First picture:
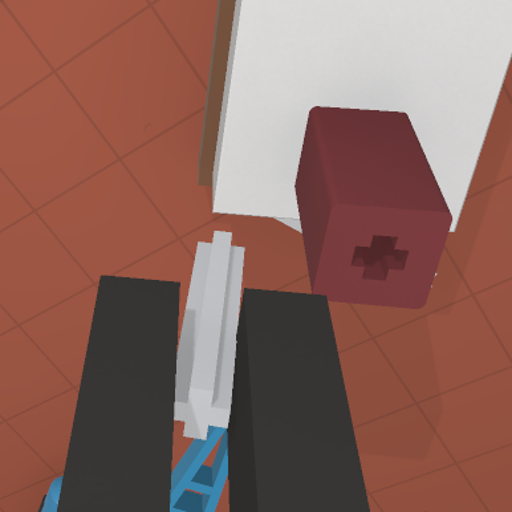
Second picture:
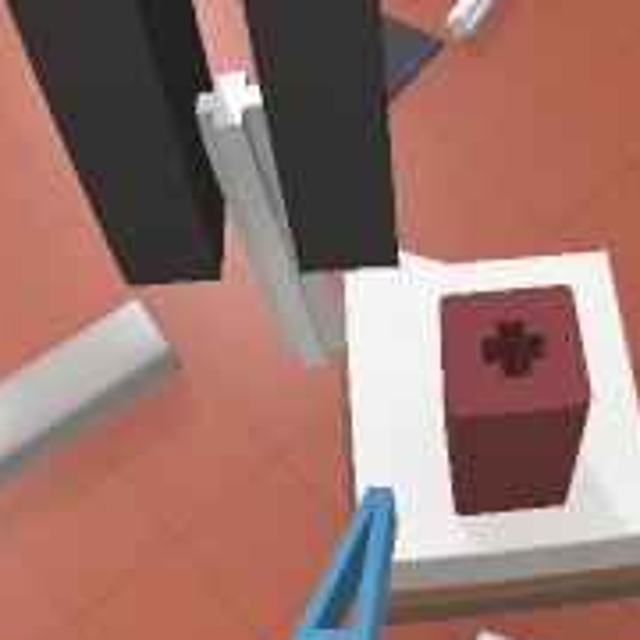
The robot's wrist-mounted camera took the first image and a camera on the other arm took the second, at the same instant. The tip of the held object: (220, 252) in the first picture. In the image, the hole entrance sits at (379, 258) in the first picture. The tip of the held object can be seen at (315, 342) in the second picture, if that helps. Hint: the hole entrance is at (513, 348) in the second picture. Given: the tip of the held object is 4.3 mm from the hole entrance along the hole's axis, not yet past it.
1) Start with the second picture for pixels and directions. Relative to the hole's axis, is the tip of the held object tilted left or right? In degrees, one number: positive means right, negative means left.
+5
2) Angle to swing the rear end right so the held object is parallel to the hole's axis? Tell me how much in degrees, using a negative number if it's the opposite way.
+5
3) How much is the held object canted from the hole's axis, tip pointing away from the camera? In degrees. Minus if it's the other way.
-5
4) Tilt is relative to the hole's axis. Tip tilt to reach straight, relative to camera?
5° away from the camera.
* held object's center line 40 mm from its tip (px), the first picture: (201, 392)
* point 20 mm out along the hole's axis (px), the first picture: (399, 329)
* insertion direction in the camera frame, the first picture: [0.14, -0.58, 0.80]
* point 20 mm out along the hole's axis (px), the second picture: (520, 269)
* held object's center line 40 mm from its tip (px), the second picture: (240, 131)
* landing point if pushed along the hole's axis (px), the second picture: (319, 357)
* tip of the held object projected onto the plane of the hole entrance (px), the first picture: (220, 238)
